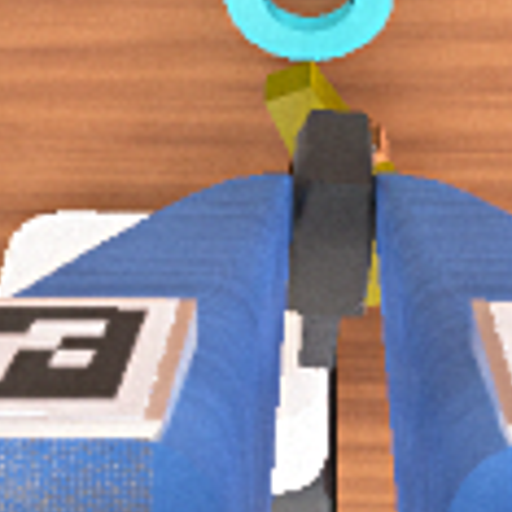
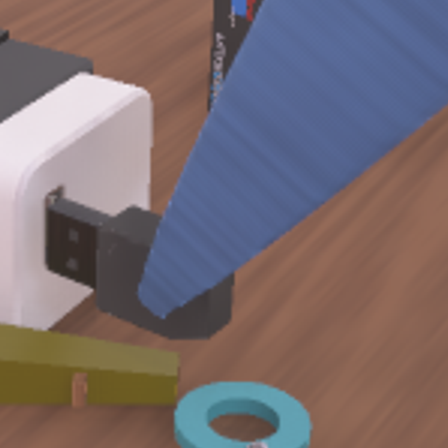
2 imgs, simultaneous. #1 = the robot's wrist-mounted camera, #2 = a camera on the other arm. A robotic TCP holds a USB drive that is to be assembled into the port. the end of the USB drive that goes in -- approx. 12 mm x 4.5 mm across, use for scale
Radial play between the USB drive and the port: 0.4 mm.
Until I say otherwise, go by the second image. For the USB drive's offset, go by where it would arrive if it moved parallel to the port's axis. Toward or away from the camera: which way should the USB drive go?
Away from the camera
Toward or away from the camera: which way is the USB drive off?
Toward the camera
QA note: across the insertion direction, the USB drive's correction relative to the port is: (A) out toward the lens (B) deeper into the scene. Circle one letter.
B
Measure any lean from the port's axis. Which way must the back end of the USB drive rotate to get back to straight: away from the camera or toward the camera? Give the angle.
Away from the camera, 4.3°
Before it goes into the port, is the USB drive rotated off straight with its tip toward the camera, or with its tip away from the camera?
It's rotated with its tip away from the camera.
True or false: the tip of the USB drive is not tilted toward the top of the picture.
False
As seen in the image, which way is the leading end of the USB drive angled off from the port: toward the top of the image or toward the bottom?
top
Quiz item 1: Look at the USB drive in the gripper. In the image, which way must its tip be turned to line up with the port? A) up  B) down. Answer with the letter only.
B
